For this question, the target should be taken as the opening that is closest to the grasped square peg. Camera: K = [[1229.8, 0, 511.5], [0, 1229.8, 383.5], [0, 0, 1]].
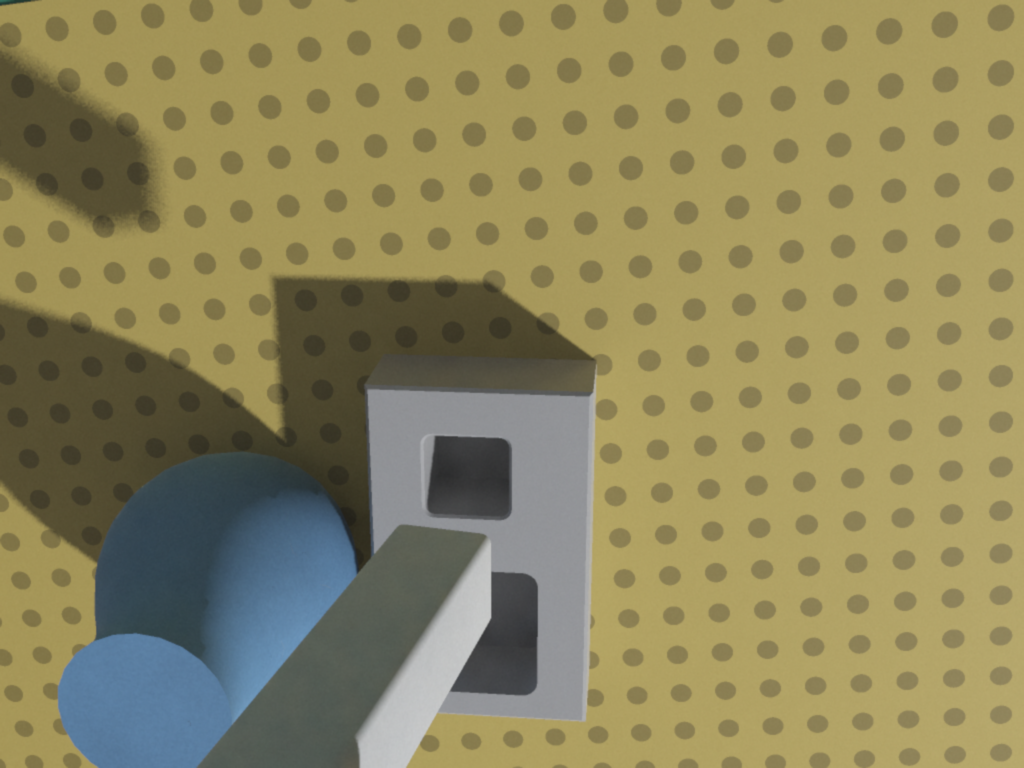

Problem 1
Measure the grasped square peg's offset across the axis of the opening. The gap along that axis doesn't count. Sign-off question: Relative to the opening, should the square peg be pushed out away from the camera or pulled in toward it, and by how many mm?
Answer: Out away from the camera, 1 mm
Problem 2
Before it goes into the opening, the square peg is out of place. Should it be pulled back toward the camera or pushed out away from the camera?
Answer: Pushed out
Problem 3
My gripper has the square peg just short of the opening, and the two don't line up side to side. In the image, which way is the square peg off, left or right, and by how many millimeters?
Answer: Right, 1 mm
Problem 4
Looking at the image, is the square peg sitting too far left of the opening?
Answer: No
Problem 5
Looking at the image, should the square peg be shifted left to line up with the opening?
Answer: Yes
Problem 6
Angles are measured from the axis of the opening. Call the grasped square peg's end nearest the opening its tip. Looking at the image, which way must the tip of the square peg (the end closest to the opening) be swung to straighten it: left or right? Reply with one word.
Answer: left
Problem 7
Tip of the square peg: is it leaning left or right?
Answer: Right.
